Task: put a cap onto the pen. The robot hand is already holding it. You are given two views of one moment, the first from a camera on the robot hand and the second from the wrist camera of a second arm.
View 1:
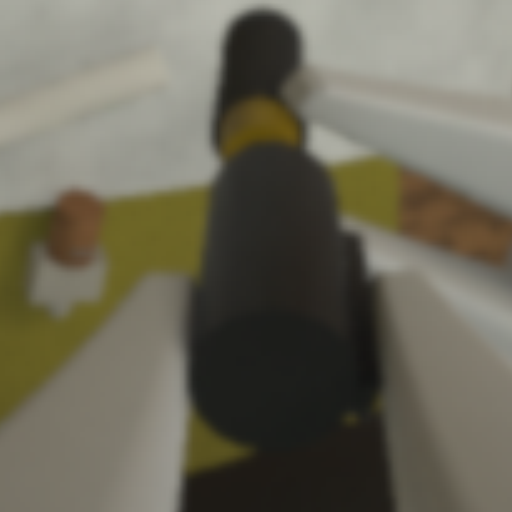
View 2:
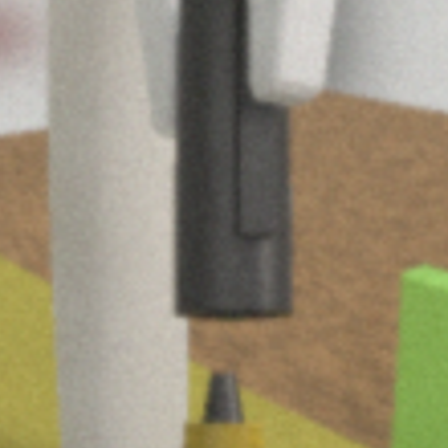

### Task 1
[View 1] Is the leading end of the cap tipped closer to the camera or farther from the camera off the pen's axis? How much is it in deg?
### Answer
0°
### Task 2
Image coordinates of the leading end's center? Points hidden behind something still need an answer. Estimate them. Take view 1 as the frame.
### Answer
(273, 199)
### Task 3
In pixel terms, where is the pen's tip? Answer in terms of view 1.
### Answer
(258, 179)
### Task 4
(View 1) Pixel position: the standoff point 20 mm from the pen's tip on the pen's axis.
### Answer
(255, 241)
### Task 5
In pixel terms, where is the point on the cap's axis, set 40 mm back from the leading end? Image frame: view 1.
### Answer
(272, 354)
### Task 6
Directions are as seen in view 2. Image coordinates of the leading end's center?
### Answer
(233, 316)
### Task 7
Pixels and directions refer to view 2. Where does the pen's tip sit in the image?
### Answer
(223, 372)
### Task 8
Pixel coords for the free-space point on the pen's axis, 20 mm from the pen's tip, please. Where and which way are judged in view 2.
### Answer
(223, 224)
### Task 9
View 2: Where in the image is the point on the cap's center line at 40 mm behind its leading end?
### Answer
(232, 31)
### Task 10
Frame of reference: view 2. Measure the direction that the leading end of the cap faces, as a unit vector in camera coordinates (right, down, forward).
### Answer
[0.00, 0.92, -0.39]
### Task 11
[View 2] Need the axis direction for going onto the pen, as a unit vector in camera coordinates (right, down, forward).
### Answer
[0.00, 0.92, -0.39]
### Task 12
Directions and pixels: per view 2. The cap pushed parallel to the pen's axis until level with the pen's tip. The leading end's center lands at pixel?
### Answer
(233, 371)
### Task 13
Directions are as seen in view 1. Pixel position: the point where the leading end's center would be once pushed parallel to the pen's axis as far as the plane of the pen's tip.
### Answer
(273, 177)
